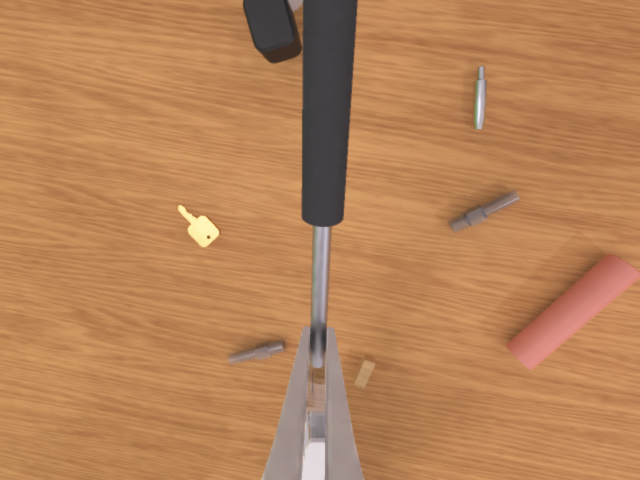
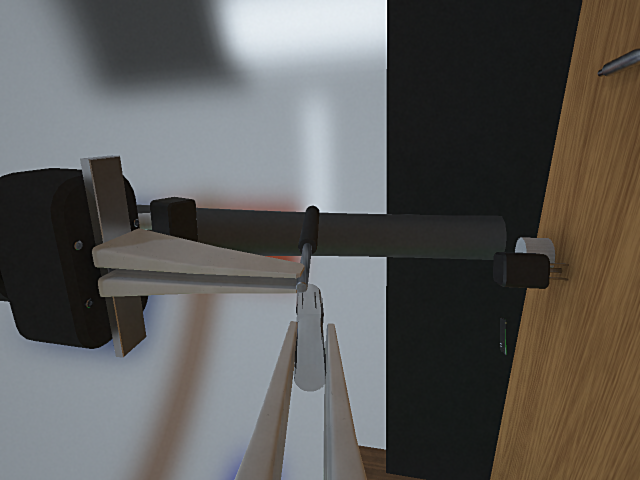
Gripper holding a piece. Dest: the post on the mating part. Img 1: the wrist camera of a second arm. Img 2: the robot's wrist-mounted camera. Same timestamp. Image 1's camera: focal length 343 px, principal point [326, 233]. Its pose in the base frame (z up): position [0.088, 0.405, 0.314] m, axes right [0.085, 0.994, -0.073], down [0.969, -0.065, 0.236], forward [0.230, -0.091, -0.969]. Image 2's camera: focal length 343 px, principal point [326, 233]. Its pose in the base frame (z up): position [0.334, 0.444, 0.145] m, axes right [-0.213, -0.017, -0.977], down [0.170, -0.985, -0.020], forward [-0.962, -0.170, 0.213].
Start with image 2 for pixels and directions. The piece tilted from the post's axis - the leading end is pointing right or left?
left
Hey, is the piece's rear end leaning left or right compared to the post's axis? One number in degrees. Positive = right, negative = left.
3
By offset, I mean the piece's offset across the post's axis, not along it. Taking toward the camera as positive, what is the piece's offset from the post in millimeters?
2 mm
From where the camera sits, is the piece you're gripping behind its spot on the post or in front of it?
In front
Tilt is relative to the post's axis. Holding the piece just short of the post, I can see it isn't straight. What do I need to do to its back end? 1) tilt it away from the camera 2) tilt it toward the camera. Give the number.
1
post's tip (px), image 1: [317, 362]
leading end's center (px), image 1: [320, 372]
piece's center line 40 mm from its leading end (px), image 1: [319, 428]
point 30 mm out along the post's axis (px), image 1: [315, 413]
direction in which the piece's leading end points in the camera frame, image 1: [0.01, -0.87, -0.49]
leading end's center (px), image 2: [308, 294]
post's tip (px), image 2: [301, 287]
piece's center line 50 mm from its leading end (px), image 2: [310, 358]
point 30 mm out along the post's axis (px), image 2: [297, 318]
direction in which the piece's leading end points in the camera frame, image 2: [-0.06, -0.28, 0.96]
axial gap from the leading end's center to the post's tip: 10 mm
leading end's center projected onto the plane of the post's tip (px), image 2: [309, 285]
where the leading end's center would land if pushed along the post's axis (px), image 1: [320, 354]
